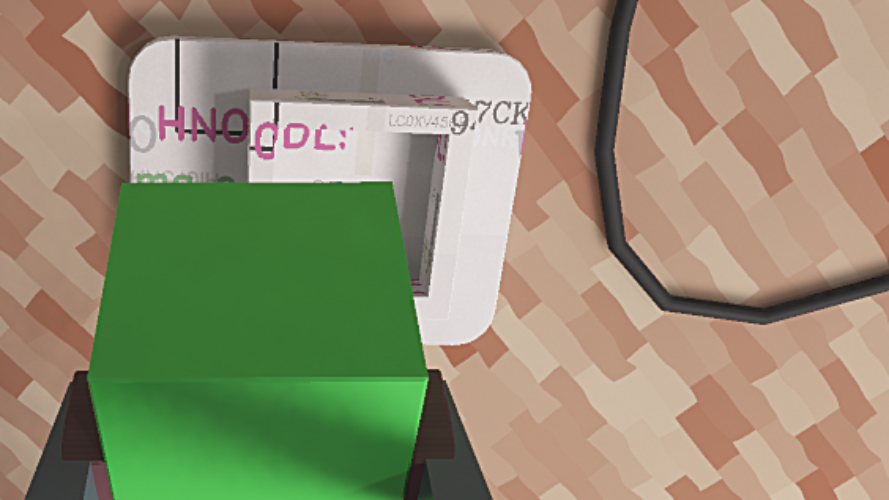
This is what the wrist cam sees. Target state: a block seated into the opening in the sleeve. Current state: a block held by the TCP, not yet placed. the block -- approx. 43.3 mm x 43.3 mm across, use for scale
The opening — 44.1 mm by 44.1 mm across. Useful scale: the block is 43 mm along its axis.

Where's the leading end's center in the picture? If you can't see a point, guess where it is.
(257, 282)

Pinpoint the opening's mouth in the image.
(355, 216)

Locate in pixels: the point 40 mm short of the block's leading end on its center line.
(258, 463)

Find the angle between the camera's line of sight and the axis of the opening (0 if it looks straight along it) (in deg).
18°

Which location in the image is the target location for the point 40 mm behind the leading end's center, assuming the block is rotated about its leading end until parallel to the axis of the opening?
(261, 384)

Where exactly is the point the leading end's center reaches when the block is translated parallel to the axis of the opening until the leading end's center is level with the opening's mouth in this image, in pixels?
(253, 177)

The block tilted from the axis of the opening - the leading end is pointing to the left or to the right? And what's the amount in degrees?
right, 6°

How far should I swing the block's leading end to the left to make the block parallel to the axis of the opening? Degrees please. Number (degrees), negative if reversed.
6

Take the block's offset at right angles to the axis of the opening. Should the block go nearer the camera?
No

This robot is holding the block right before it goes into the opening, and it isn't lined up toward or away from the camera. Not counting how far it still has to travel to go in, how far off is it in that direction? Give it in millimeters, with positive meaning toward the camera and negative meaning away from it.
+16.7 mm

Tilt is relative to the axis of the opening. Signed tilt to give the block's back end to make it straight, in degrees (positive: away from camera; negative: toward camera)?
-20°

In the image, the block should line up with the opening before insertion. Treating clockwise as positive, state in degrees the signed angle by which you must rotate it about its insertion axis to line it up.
+3°
